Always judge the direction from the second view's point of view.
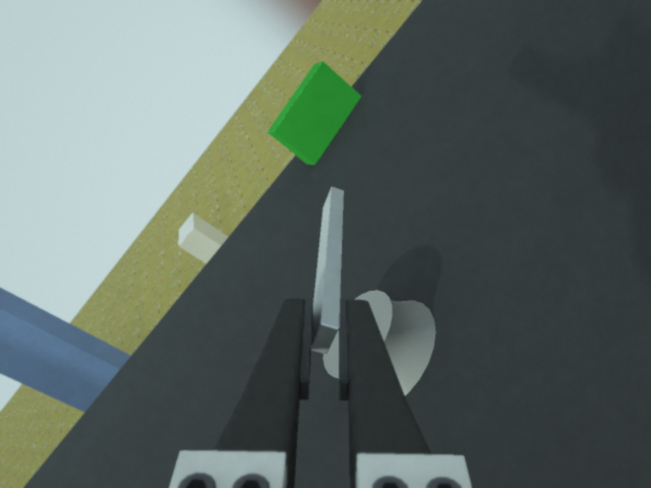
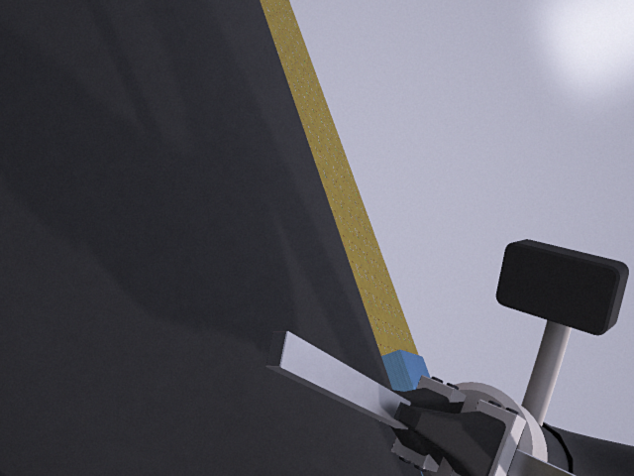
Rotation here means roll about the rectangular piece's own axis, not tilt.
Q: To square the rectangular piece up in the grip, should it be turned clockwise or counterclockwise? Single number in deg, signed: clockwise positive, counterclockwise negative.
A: 18.9
